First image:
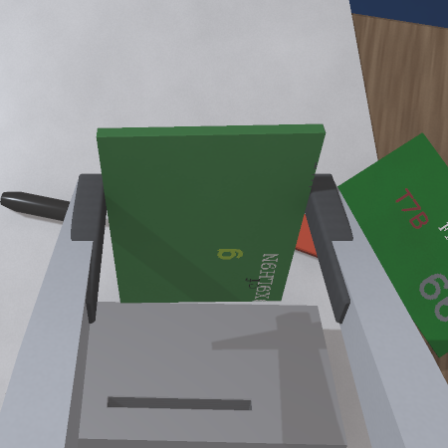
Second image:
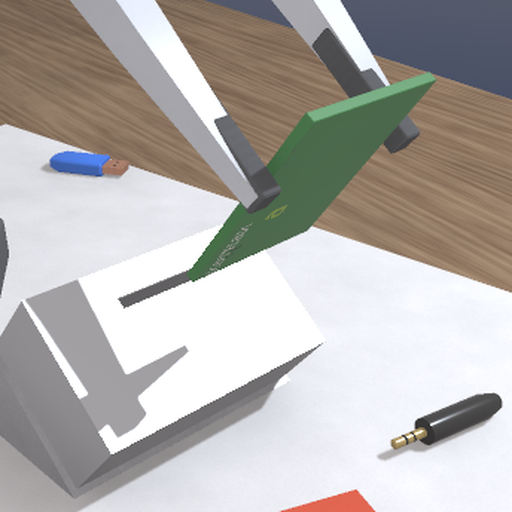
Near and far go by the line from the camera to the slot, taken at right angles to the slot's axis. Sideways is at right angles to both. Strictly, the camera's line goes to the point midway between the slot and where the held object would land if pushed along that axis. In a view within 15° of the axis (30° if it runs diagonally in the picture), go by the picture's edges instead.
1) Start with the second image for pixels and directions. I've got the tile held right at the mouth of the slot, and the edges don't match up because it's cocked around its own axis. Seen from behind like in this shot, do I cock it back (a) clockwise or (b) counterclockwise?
a
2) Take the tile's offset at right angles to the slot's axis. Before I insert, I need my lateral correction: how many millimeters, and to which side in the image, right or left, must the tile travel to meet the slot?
10.9 mm, left
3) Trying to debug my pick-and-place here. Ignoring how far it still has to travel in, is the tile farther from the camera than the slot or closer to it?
Closer
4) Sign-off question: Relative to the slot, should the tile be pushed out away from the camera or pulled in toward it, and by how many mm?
Out away from the camera, 10.2 mm
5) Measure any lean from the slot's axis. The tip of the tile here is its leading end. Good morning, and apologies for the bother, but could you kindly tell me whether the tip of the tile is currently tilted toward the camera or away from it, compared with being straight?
Toward
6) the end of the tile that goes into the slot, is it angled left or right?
right
